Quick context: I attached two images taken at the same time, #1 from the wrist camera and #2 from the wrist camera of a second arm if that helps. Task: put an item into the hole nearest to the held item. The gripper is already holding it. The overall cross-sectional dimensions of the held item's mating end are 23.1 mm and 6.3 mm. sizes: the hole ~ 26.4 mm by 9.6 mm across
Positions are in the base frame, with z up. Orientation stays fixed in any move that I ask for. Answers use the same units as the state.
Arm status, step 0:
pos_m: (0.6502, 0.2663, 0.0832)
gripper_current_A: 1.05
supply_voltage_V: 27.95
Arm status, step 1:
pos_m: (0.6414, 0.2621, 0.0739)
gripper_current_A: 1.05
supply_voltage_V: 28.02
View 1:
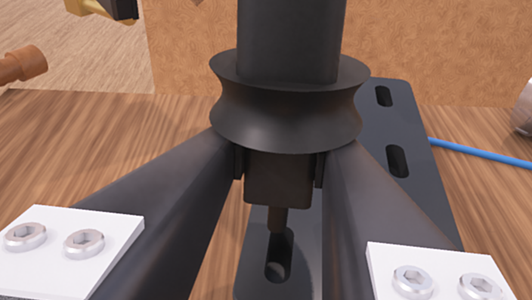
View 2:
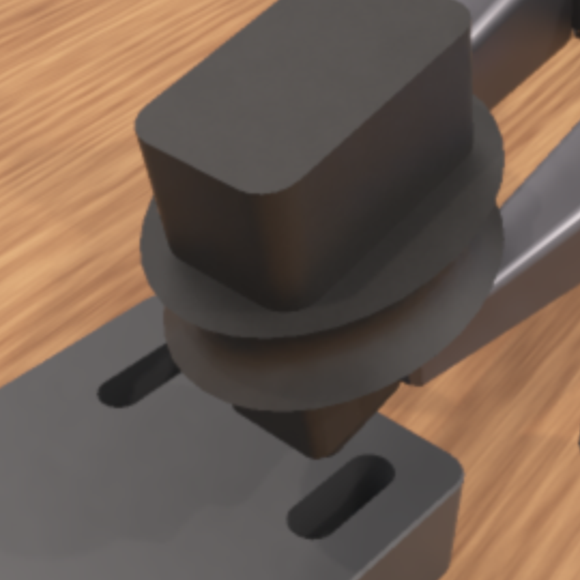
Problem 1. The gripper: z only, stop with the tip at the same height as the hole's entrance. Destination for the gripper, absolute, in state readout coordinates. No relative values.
(0.6414, 0.2621, 0.0524)
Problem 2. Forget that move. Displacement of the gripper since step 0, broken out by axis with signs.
(-0.0088, -0.0042, -0.0093)
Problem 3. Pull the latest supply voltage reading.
28.02 V
